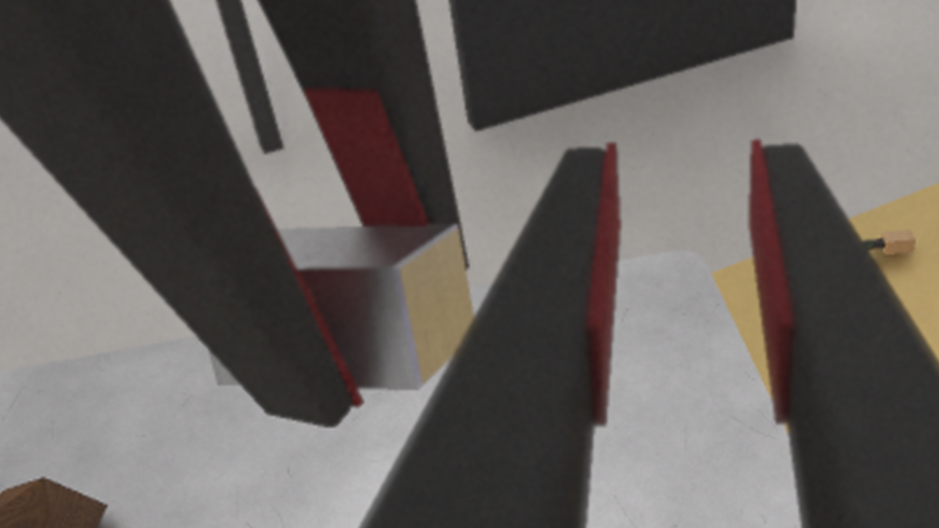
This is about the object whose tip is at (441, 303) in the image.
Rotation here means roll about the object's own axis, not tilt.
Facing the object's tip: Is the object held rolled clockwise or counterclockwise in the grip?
Clockwise

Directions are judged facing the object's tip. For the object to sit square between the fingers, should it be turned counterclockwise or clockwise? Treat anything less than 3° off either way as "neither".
Counterclockwise

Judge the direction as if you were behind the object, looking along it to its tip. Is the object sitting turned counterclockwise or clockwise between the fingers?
Counterclockwise
